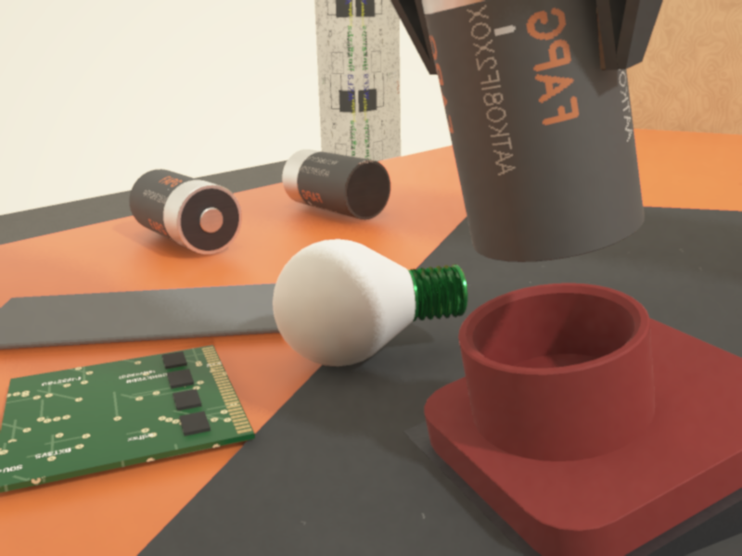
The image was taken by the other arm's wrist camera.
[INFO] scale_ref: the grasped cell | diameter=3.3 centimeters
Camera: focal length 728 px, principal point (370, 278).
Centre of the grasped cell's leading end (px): (555, 230)
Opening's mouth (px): (550, 322)
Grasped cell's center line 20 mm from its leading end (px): (539, 131)
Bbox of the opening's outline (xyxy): [472, 287, 633, 364]
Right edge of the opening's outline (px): (633, 314)
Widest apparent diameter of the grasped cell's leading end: 173 px
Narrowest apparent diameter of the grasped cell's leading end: 54 px
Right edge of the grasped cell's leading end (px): (643, 215)
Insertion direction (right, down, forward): [0.20, 0.90, 0.38]
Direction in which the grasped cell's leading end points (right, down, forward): [0.24, 0.91, 0.33]
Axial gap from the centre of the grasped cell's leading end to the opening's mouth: 23.2 mm
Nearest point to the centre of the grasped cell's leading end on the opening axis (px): (538, 223)
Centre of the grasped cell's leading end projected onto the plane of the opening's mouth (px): (567, 333)
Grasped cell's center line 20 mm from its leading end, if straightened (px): (544, 131)
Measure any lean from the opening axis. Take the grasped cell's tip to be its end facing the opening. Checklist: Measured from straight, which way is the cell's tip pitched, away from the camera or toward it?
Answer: The tip is pitched 3° toward the camera.
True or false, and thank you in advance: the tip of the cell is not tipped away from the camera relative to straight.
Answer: True
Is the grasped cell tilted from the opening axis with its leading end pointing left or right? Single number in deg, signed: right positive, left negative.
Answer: +3
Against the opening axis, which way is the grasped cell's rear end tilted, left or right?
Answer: Left
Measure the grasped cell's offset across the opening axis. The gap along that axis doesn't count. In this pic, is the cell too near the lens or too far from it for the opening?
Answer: Too near
